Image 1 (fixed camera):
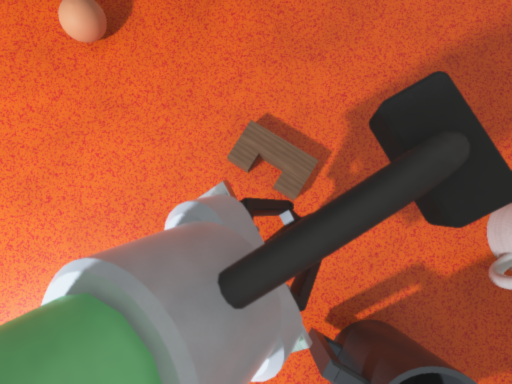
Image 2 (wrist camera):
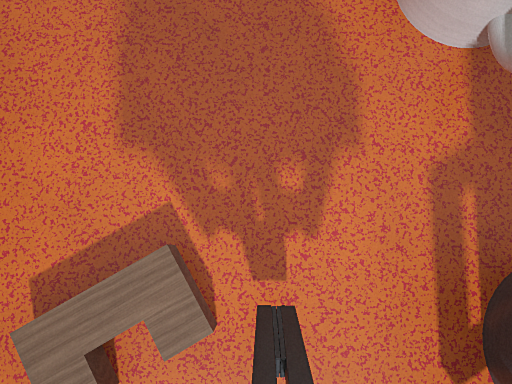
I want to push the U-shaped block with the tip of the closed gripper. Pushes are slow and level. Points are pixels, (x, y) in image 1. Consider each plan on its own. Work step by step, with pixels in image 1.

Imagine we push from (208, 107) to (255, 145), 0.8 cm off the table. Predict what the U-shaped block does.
Center of mass: (273, 158)
Looking along the push, its line passes 0.1 cm right of the center of mass.
That leaves almost no lever to turn it.
Answer: It slides along with almost no turn.

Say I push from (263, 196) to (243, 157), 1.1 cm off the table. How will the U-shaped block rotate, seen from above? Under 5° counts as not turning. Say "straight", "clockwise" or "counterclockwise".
Center of mass: (273, 158)
Looking along the push, its line passes 2.4 cm left of the center of mass.
Pushing on the left turns it clockwise.
Answer: clockwise

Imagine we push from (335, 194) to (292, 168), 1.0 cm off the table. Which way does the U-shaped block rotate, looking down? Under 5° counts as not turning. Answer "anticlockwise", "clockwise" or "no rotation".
Center of mass: (273, 158)
Looking along the push, its line passes 0.1 cm right of the center of mass.
That leaves almost no lever to turn it.
Answer: no rotation

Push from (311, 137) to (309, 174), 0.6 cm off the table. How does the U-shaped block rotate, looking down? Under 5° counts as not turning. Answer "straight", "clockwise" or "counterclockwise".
Center of mass: (273, 158)
Looking along the push, its line passes 3.4 cm left of the center of mass.
Pushing on the left turns it clockwise.
Answer: clockwise

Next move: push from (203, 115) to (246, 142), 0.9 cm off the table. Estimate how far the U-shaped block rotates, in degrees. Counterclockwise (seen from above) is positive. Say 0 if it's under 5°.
Center of mass: (273, 158)
The line of the push goes through the center of mass.
That leaves almost no lever to turn it.
Answer: 0

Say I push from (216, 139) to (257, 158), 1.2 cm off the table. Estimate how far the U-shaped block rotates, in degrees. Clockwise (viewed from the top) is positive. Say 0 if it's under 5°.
Center of mass: (273, 158)
Looking along the push, its line passes 0.7 cm right of the center of mass.
Pushing on the right turns it counterclockwise.
Answer: -11
